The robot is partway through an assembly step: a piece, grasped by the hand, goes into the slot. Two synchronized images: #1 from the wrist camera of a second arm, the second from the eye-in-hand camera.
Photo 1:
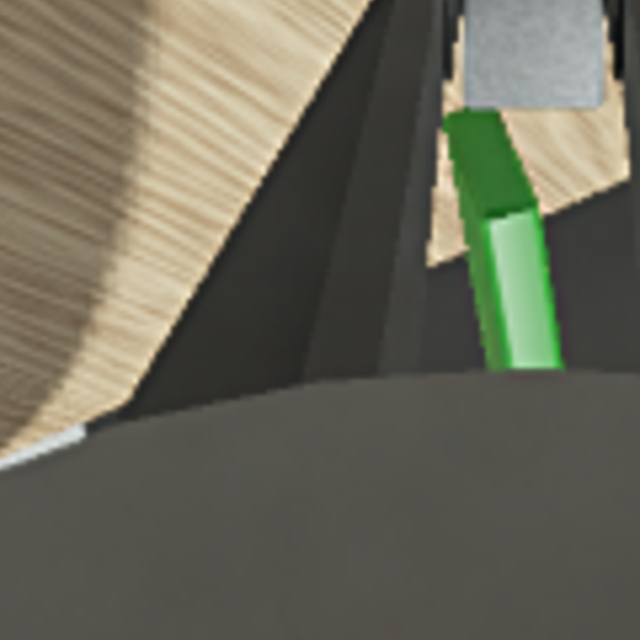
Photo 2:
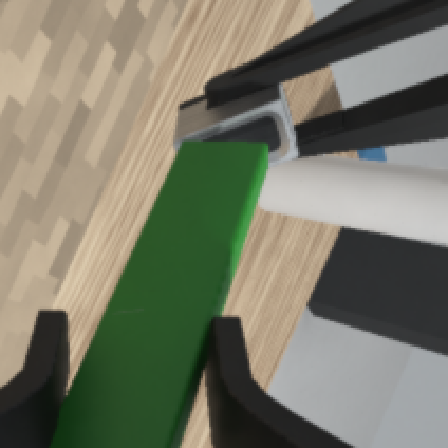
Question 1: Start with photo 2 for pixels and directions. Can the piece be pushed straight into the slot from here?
Not yet. Swing the piece's rear end 13 degrees to the right and 11 degrees nearer to the camera, pivoting on its tip. Turn it 16 degrees anticlockwise, as seen from its rear end. Move the piece 2 mm to the right and 5 mm further from the camera. Then guide it straight in.
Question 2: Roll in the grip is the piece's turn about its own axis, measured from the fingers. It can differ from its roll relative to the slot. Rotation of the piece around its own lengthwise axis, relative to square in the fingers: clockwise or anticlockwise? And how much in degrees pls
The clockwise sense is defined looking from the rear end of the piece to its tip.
12 degrees anticlockwise
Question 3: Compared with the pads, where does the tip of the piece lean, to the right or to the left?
Right
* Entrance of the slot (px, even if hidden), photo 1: (533, 55)
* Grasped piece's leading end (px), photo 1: (487, 153)
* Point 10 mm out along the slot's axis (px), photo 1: (533, 131)
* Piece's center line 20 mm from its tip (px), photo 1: (505, 265)
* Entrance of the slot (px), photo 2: (235, 150)
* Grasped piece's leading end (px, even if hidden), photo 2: (225, 153)
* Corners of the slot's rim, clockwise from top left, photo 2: (186, 149), (273, 116), (283, 151), (199, 181)
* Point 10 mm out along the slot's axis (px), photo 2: (235, 167)
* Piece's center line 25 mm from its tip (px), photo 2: (197, 224)
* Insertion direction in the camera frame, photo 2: [0.12, -0.67, 0.74]
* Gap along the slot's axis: 13 mm
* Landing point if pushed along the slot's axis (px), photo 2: (225, 130)
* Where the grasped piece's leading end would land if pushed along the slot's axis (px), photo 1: (486, 53)
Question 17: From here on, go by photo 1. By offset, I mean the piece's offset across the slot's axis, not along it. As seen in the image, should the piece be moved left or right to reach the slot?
Right
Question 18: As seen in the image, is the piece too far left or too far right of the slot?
Too far left
